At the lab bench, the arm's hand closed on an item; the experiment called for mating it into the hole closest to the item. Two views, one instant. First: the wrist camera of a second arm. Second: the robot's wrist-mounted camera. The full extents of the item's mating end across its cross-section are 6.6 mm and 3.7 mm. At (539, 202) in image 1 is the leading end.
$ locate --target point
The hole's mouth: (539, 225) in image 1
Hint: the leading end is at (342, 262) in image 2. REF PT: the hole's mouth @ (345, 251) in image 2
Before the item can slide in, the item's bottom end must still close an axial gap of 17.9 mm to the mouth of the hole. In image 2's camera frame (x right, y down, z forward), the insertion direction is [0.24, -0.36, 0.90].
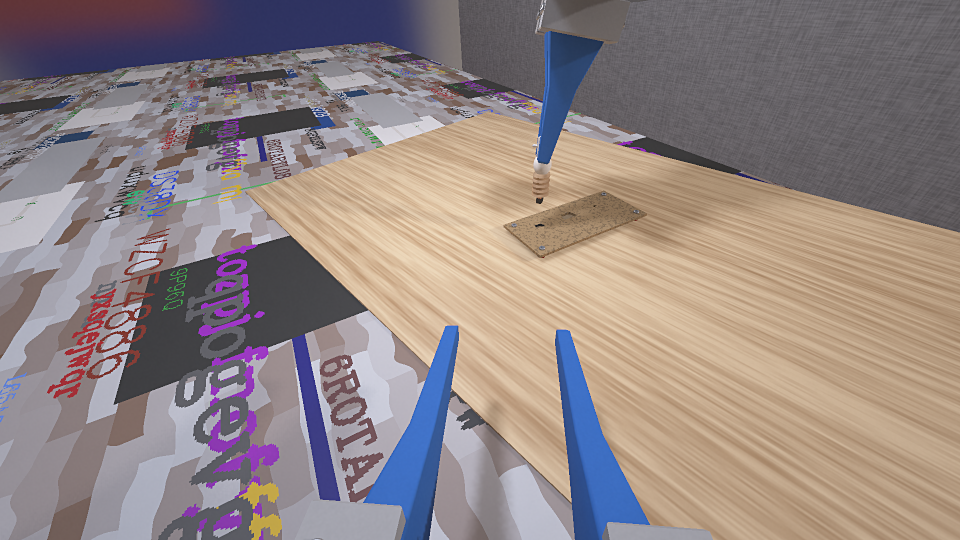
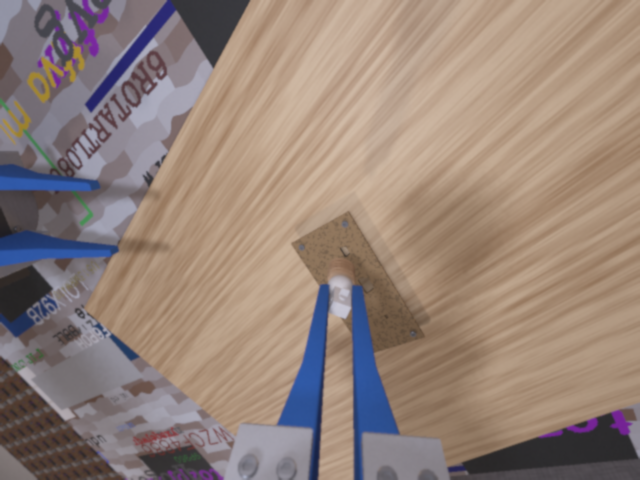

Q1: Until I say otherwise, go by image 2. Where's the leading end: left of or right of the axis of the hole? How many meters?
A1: right, 0.001 m

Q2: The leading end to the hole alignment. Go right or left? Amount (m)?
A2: left, 0.001 m

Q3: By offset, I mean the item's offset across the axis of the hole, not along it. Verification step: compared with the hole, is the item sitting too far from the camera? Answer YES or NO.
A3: NO

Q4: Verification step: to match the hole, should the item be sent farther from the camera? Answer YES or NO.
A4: YES

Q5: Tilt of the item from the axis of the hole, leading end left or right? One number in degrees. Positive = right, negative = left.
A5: -8

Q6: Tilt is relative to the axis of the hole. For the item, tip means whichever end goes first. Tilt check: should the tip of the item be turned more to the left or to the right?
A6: right

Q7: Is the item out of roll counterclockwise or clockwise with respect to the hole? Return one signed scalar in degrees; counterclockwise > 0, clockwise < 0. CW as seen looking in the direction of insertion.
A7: 37

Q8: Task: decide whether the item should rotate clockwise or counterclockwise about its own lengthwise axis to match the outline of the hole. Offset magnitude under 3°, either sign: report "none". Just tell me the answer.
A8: clockwise

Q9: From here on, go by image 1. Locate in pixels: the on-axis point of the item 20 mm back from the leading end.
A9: (541, 173)

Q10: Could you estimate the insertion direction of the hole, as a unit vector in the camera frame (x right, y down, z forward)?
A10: [0.04, 0.77, 0.63]

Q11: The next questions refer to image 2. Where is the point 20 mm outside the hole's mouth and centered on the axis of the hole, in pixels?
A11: (339, 265)

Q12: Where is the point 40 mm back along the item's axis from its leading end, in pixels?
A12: (339, 306)

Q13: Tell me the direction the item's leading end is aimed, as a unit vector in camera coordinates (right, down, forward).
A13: [0.10, -0.39, 0.91]

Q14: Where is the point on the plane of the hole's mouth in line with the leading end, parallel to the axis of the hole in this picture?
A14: (347, 249)

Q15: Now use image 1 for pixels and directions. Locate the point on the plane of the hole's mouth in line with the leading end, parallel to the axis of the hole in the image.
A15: (537, 224)

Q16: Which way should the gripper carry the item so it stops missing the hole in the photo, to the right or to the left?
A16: It should carry it to the right.

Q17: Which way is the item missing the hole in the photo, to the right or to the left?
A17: It's missing it to the left.
